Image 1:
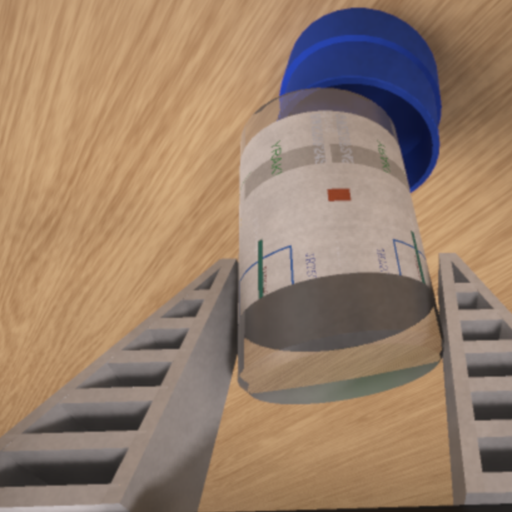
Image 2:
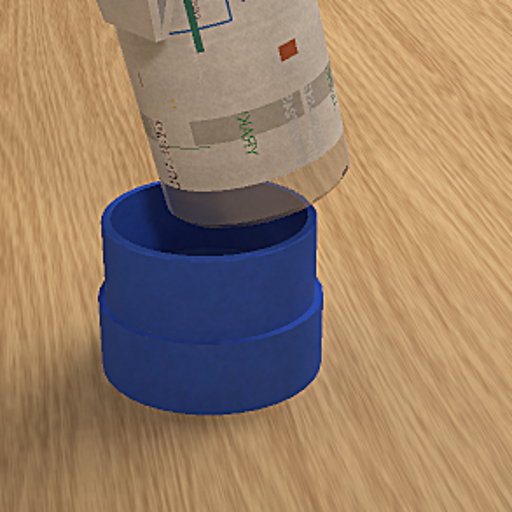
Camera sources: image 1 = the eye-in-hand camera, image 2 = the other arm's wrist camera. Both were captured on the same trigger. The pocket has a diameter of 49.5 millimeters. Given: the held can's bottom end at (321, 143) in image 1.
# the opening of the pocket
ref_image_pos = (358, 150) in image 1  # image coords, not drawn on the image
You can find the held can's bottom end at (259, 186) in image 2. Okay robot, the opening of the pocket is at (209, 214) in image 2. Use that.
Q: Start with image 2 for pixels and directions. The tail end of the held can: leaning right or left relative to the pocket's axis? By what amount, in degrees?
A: left, 13°
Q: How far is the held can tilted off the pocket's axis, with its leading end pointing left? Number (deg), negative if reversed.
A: -13
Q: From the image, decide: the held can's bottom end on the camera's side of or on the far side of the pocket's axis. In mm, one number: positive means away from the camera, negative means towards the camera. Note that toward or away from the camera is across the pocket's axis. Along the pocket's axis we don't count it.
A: 3.3
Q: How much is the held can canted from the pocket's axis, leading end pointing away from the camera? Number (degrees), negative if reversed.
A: 2
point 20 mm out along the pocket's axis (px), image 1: (354, 192)
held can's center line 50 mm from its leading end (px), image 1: (338, 289)
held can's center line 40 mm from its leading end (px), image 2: (220, 31)
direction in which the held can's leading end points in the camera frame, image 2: [0.24, 0.79, 0.56]
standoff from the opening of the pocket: 5.9 mm
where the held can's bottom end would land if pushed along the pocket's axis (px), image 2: (259, 209)
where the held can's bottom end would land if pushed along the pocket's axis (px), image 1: (323, 132)
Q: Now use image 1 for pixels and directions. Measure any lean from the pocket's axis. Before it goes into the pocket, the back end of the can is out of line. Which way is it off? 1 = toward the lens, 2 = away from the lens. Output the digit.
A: 2
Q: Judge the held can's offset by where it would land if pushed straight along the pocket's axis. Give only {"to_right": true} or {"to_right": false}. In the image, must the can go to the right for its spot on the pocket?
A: {"to_right": true}
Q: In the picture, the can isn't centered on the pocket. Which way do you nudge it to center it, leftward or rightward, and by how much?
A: Rightward, 11.9 mm
